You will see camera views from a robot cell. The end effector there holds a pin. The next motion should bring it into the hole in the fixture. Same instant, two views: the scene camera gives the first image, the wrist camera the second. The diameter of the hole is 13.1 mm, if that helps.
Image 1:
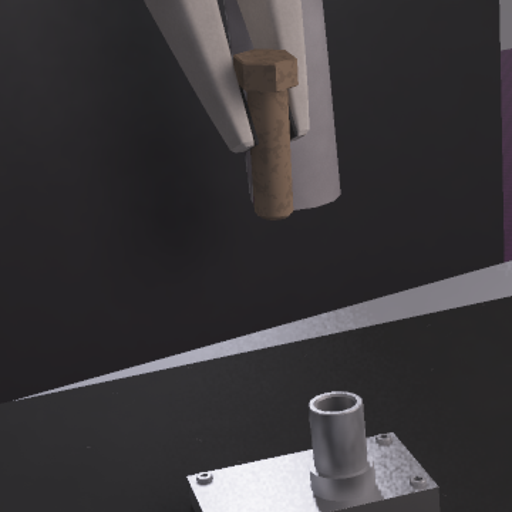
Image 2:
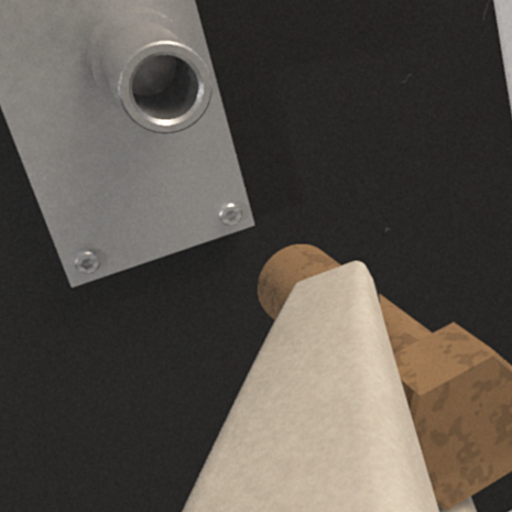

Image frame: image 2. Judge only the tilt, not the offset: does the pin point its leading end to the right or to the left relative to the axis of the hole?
Left
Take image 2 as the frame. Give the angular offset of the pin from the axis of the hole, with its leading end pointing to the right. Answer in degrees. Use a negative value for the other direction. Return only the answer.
-5
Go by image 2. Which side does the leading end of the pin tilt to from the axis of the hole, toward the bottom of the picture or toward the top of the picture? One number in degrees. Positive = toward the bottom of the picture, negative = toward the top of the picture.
3
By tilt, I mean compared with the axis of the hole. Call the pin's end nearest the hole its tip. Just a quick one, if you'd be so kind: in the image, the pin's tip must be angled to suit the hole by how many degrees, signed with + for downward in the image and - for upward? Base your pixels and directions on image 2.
-3°
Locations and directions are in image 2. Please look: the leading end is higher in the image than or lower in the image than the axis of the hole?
Lower
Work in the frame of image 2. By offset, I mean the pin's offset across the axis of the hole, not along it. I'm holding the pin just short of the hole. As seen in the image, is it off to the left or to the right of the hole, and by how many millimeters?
To the right, 3.3 mm
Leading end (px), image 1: x=274, y=215
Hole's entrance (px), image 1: x=335, y=402
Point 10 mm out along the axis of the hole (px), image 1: x=332, y=375
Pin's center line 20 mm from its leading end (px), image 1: x=270, y=149
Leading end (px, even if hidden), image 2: x=292, y=279
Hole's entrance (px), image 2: x=166, y=88
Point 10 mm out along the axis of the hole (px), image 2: x=177, y=100
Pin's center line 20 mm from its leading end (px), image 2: x=354, y=333
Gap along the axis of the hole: 66.2 mm
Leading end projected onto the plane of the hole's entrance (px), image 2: x=189, y=150
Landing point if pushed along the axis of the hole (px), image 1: x=297, y=411
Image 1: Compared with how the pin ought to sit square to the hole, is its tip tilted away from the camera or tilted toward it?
Away from the camera
